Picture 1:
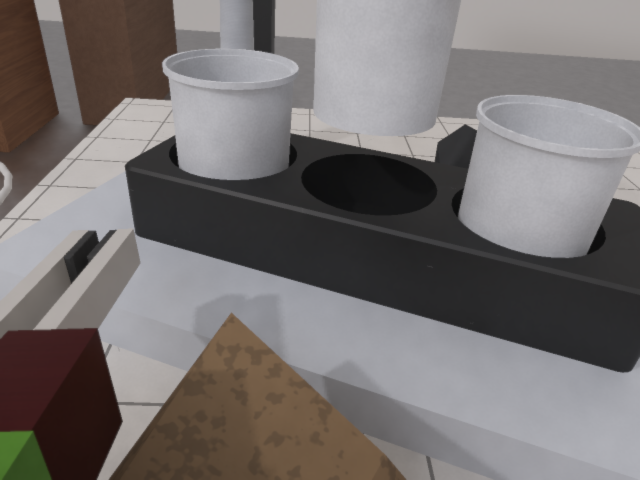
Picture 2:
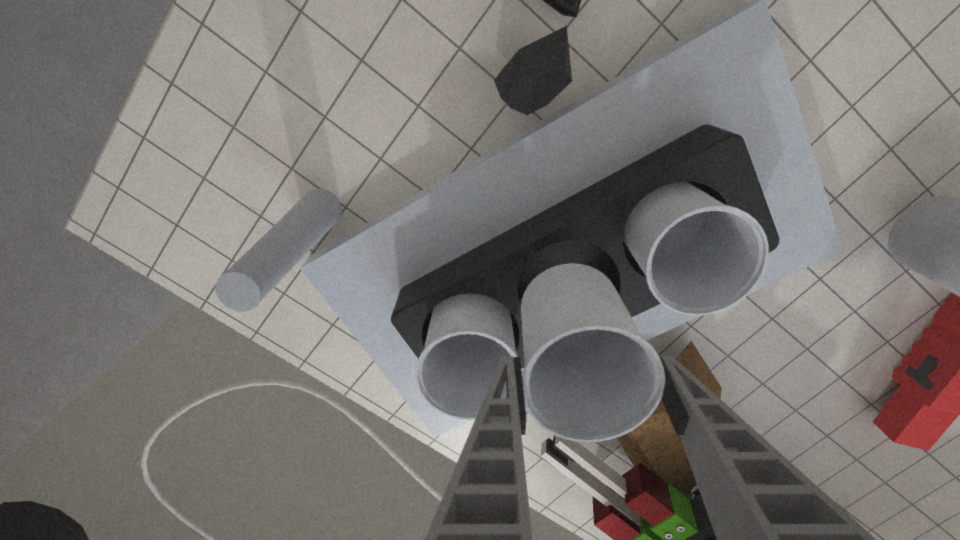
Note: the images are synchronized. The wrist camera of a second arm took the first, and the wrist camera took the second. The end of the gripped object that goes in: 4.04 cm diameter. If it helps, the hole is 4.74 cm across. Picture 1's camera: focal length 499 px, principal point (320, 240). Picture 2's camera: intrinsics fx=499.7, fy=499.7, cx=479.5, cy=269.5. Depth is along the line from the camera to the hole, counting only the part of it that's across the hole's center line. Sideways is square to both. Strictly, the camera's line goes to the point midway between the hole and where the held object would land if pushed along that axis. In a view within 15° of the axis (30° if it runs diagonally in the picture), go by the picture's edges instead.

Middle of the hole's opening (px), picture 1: (368, 181)
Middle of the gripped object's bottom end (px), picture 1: (374, 114)
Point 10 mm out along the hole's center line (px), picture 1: (372, 154)
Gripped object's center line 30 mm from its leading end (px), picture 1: (385, 16)
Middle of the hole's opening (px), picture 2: (568, 288)
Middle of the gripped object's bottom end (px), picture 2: (569, 307)
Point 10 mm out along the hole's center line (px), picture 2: (572, 298)
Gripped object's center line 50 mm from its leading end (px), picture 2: (590, 381)
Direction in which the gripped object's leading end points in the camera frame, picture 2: [0.02, -0.41, 0.91]
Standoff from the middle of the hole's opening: 22.6 mm
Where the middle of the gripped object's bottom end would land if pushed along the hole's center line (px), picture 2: (561, 284)
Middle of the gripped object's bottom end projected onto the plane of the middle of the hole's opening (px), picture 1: (366, 176)
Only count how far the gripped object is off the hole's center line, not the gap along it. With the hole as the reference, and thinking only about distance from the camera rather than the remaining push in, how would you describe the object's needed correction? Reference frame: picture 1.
Closer to the camera
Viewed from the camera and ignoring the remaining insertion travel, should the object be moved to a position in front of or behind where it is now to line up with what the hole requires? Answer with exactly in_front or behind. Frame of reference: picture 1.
in_front
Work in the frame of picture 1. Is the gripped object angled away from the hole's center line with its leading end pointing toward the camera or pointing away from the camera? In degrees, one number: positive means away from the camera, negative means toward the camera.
-1
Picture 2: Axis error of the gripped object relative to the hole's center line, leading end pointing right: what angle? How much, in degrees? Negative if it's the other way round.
1
